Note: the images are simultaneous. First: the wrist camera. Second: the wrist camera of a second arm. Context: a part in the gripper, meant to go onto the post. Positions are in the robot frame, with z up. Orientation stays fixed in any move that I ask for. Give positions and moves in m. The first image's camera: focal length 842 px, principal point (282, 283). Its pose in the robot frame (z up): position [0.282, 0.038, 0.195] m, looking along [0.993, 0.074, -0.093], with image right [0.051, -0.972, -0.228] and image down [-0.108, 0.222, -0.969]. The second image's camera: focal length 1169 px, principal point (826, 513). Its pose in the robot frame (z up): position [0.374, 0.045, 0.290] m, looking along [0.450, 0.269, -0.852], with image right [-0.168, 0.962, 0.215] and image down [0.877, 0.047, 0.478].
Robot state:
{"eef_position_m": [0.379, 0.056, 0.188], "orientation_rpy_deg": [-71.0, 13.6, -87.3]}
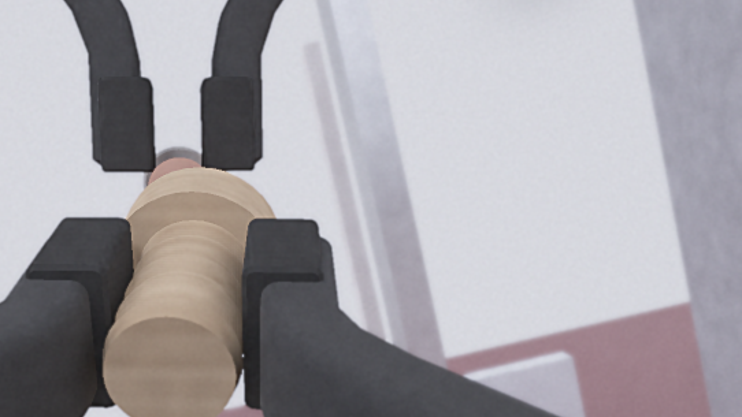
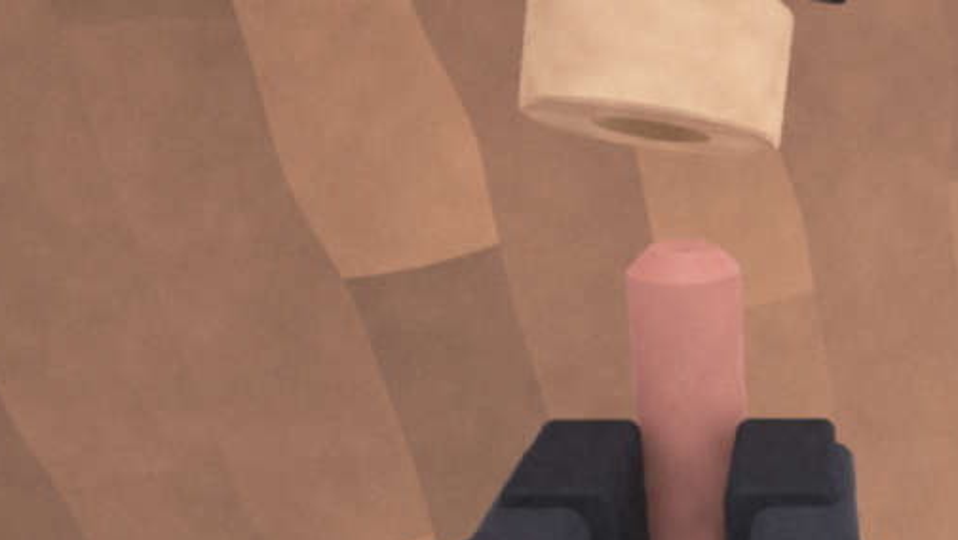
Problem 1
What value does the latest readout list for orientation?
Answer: [-71.0, 13.6, -87.3]
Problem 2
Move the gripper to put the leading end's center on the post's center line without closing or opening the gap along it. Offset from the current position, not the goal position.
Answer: [-0.001, 0.001, 0.007]
